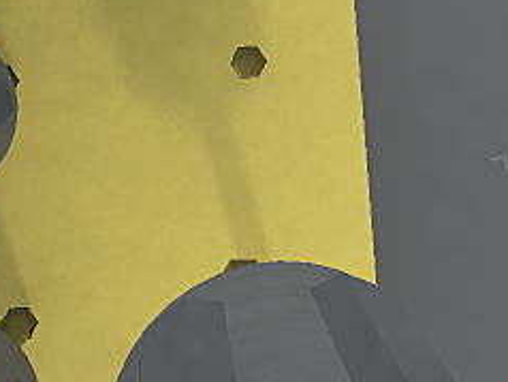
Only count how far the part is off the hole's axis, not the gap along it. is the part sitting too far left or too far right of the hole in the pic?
too far right

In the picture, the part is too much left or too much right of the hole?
Too much right

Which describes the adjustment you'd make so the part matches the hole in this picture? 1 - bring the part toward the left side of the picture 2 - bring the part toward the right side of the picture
1

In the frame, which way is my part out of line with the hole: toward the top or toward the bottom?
bottom

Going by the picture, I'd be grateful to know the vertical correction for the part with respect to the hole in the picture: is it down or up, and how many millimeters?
Up, 13.4 mm

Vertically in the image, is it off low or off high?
Low

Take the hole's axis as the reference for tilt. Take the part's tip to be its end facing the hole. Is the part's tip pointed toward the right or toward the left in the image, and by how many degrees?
Toward the left, 6.8°

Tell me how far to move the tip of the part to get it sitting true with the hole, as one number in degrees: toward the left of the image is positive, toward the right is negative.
-6.8°

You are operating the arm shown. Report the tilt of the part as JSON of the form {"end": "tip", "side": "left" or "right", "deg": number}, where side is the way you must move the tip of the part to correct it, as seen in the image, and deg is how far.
{"end": "tip", "side": "right", "deg": 6.8}
